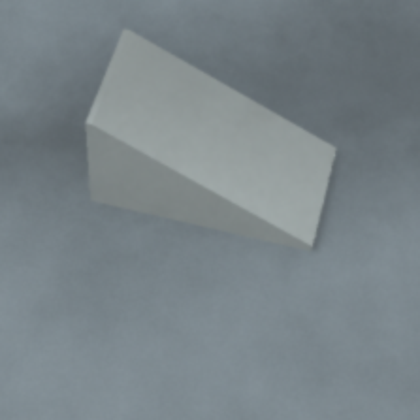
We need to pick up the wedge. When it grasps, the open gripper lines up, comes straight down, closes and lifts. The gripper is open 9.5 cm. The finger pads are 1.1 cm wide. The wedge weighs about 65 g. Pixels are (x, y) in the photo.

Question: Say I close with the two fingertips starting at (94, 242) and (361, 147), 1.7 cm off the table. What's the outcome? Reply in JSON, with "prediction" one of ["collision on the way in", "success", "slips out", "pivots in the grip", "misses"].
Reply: {"prediction": "slips out"}
